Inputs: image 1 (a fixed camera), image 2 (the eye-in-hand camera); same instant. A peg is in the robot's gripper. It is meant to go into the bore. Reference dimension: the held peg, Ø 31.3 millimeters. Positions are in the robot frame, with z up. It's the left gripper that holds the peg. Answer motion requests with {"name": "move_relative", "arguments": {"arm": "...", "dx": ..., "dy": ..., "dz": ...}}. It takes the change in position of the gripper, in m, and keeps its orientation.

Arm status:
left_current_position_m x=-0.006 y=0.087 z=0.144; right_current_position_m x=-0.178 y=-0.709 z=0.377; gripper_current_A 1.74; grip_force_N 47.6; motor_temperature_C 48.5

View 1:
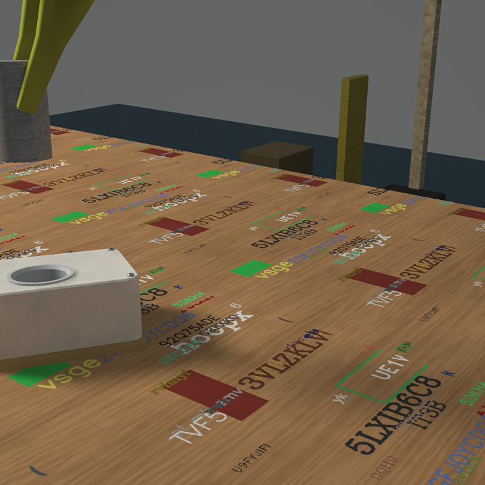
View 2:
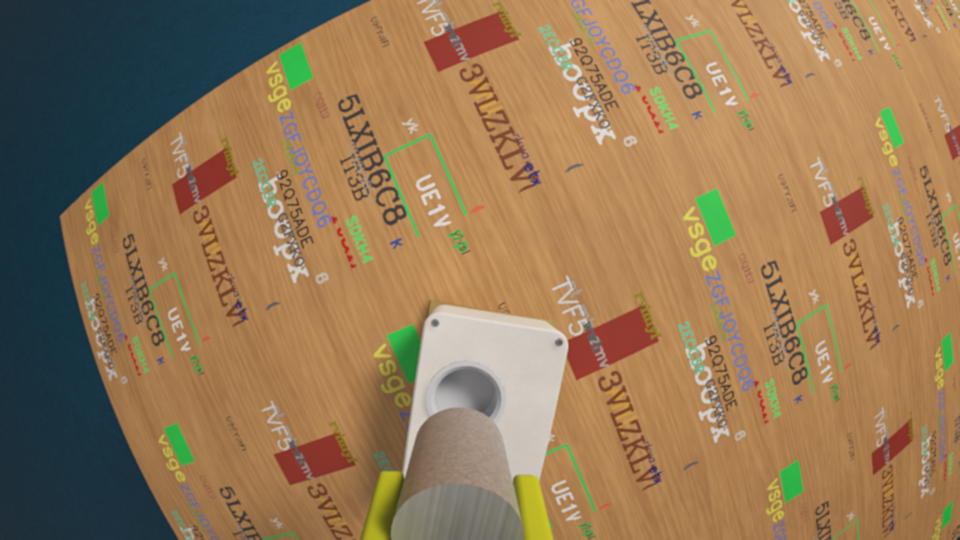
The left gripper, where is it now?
x=-0.006 y=0.087 z=0.144
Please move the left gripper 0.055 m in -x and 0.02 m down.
{"name": "move_relative", "arguments": {"arm": "left", "dx": -0.055, "dy": 0.000, "dz": -0.020}}
